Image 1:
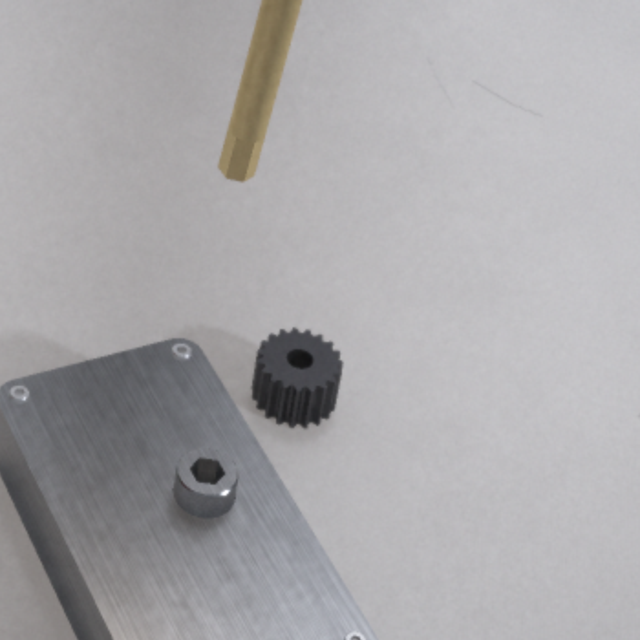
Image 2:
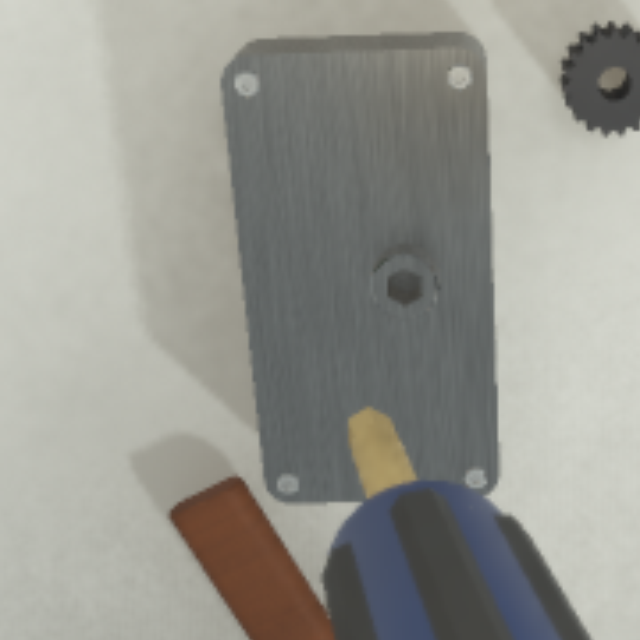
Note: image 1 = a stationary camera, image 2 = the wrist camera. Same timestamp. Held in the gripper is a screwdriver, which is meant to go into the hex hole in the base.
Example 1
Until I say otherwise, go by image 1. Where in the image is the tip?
(235, 173)

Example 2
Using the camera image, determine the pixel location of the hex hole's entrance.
(207, 471)

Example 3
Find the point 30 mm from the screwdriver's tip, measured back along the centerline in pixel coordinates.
(269, 45)

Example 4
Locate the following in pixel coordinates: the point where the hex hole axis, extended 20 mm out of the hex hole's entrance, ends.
(216, 411)

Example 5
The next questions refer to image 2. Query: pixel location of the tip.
(368, 428)

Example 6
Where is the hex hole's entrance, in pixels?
(404, 287)

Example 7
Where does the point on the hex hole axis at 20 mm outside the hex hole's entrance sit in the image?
(399, 316)

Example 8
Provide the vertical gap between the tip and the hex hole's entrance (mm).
88 mm

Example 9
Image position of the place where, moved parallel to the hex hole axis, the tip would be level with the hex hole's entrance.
(397, 272)

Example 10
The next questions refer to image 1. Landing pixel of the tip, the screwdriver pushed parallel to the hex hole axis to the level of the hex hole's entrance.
(196, 461)

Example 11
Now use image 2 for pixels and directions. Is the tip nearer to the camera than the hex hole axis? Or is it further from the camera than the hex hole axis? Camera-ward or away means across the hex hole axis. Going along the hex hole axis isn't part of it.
nearer

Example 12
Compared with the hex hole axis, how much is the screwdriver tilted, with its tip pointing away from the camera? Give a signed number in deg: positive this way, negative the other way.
7

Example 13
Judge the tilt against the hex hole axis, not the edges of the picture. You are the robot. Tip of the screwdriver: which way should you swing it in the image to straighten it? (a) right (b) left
a

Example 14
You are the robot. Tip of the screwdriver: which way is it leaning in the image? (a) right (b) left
b

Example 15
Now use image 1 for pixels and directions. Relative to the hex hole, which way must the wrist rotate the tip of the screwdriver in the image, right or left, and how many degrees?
Right, 6 degrees
